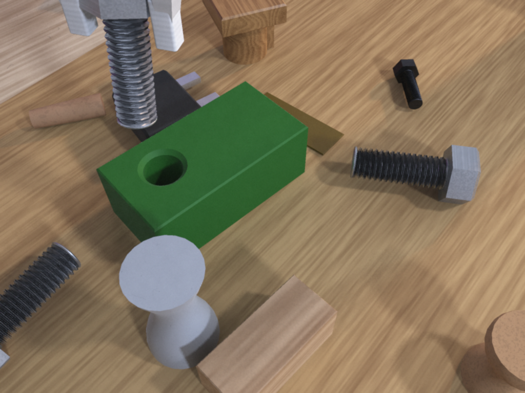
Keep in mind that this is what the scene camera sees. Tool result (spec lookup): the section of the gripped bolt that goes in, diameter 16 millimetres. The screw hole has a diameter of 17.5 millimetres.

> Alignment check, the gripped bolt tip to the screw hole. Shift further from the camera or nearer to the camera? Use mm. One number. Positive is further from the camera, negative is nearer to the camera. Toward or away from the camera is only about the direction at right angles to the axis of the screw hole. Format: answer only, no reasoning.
-3.5
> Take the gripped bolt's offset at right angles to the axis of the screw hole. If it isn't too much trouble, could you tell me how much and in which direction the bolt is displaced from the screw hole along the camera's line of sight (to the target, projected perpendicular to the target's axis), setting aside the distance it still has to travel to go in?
3.5 mm away from the camera
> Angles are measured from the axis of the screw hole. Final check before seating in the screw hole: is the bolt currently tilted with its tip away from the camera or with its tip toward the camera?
It is tilted with its tip 14° toward the camera.
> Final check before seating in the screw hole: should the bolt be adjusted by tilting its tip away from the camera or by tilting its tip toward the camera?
It should be adjusted by tilting its tip 14° away from the camera.
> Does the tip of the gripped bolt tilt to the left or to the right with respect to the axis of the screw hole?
Left
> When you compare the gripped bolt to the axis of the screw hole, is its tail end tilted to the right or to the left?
Right
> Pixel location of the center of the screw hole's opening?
(162, 166)
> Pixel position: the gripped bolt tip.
(137, 120)
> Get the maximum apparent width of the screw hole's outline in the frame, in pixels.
41 px
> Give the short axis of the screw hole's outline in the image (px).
30 px
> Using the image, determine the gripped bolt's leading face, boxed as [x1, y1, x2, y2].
[118, 111, 156, 129]
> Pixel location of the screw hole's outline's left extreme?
(142, 172)
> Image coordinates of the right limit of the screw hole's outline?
(182, 162)
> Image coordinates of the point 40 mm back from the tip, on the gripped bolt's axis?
(125, 17)
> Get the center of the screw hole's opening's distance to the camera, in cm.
22.5 cm
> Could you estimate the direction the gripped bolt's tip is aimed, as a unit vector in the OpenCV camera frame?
[-0.05, 0.79, 0.61]
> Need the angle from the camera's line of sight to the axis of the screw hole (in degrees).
42 degrees
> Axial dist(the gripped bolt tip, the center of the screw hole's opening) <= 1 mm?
No
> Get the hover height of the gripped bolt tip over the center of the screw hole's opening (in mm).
26.3 mm
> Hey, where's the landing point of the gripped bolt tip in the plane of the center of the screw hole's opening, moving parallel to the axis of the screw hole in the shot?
(149, 163)
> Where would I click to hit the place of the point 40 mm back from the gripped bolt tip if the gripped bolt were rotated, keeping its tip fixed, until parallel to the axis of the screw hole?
(112, 32)
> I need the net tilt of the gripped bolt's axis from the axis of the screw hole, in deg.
16 degrees
